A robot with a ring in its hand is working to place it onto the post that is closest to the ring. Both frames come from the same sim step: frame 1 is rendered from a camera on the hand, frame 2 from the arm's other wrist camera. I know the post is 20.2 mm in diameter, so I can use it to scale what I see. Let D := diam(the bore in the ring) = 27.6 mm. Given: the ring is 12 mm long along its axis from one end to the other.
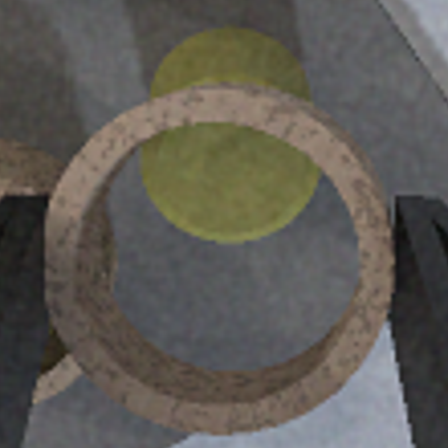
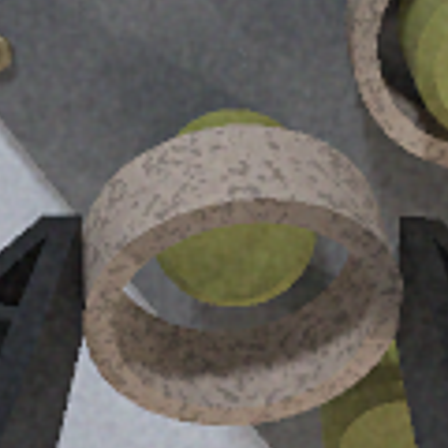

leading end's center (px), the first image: (230, 243)
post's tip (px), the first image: (230, 167)
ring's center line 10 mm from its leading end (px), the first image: (217, 261)
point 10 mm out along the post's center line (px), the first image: (230, 204)
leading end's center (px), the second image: (232, 244)
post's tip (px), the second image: (233, 242)
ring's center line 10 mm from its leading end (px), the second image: (242, 306)
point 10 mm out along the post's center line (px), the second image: (232, 280)
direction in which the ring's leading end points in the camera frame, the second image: [-0.08, -0.47, 0.88]
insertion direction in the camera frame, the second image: [0.05, -0.22, 0.98]
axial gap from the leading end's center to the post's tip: 9.9 mm
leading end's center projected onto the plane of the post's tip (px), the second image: (233, 209)
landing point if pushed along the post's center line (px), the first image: (230, 204)

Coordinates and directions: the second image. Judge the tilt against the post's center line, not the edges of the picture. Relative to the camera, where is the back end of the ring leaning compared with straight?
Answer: Away from the camera

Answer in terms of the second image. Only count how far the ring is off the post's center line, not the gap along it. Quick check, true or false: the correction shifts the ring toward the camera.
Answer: False

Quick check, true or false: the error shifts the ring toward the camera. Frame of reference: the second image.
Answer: True

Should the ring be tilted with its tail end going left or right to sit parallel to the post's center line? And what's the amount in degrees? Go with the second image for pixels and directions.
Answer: left, 7 degrees

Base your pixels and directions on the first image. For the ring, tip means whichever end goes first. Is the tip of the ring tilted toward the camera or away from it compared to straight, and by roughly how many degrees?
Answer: Away from the camera, 16°

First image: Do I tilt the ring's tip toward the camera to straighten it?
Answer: Yes.

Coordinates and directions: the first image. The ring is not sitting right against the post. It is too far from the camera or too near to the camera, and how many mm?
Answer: Too far from the camera, by 4.5 mm.

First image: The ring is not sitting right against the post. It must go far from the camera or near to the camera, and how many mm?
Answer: Near to the camera, by 4.5 mm.
